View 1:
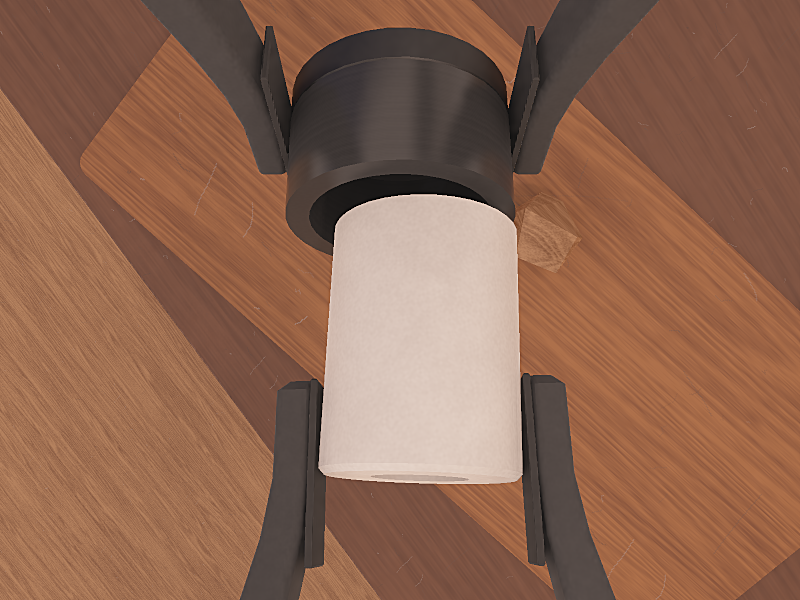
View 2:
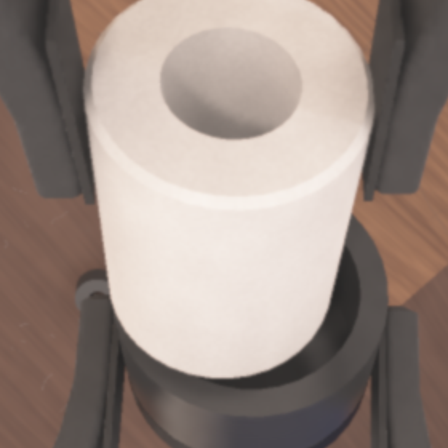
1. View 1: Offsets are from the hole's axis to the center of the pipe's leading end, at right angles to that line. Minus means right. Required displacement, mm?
5 mm
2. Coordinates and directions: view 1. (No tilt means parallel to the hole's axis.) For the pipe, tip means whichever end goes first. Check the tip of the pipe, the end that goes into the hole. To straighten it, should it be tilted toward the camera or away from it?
Away from it
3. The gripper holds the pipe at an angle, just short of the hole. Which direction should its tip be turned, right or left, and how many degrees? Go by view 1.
Left, 2 degrees
